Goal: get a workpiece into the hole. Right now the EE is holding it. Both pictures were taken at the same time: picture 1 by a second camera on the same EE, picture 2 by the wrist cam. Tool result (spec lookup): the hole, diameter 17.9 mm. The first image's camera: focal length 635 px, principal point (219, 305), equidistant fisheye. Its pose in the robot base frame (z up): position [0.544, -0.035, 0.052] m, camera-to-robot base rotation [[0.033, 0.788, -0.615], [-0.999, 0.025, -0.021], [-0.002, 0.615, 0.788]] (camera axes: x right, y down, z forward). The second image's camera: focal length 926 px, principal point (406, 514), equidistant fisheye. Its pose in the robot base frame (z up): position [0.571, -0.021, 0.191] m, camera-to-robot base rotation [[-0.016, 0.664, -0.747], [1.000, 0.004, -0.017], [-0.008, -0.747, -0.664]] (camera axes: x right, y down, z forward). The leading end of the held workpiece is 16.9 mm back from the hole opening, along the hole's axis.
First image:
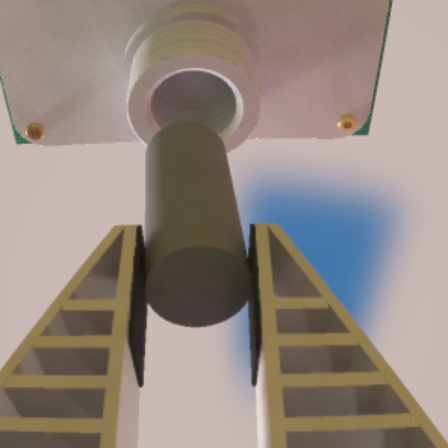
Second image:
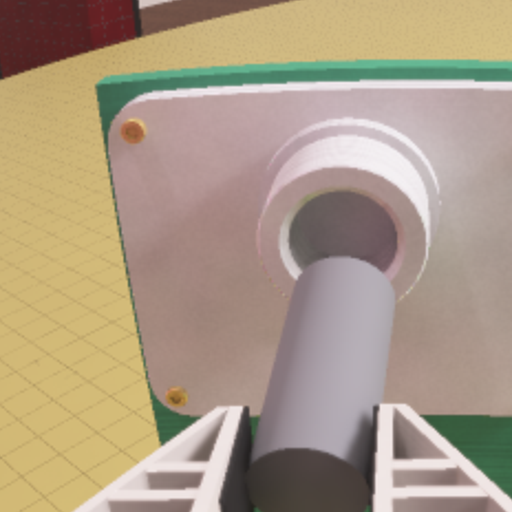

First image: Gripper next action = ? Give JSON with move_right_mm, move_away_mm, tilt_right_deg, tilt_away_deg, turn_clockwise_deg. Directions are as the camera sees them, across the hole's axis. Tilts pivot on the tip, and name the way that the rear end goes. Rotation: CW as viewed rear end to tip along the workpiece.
{"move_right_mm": 1.5, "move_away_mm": 0.8, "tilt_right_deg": -3, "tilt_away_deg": 9, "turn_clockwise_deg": 0}
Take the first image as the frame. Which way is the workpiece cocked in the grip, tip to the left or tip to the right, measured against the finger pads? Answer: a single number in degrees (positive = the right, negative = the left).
-4.4
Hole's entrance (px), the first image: (193, 110)
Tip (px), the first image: (185, 157)
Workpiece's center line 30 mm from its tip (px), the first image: (195, 256)
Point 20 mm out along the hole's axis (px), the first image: (194, 171)
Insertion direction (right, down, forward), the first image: [-0.03, -0.79, 0.62]
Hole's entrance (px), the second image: (342, 244)
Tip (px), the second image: (344, 298)
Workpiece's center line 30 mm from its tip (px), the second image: (315, 447)
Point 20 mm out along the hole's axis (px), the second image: (331, 303)
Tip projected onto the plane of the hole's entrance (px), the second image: (351, 249)
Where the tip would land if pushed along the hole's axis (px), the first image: (186, 106)
